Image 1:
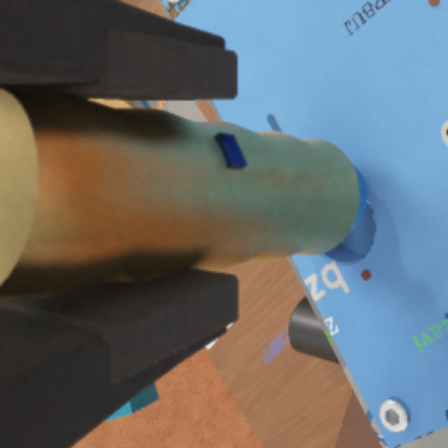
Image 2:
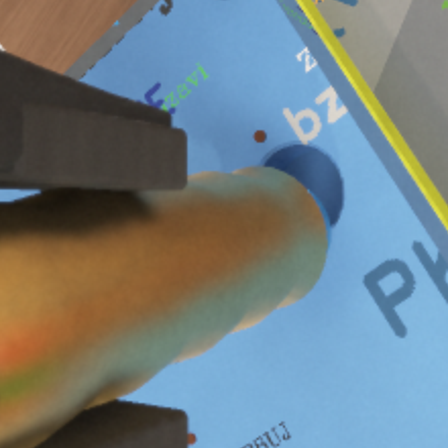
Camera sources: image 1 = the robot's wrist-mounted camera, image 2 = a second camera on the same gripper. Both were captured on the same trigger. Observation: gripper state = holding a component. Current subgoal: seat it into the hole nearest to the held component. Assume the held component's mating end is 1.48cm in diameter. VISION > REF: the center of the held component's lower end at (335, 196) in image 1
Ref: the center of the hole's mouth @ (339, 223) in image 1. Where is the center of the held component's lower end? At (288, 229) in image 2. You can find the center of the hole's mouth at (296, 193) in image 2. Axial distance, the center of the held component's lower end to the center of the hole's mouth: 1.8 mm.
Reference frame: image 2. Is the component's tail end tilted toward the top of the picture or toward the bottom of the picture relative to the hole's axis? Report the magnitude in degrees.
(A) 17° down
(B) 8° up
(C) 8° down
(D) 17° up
C
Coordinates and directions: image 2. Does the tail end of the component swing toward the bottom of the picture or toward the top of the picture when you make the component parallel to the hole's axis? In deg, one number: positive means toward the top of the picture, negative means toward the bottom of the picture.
8
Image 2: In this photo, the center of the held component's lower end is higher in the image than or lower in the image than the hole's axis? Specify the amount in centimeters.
0.56 cm lower
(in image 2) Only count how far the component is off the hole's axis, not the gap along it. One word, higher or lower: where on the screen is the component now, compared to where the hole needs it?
lower
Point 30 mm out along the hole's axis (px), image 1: (219, 260)
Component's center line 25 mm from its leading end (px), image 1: (240, 195)
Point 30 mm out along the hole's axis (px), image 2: (173, 184)
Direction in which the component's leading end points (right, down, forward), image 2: [0.33, -0.17, 0.93]
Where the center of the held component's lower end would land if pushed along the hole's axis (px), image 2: (294, 229)
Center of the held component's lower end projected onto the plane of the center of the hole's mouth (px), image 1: (340, 195)
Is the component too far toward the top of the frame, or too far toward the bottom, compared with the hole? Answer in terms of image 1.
Too far toward the top
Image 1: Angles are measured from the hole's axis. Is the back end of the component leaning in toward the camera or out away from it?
toward
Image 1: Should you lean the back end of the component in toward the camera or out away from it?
away
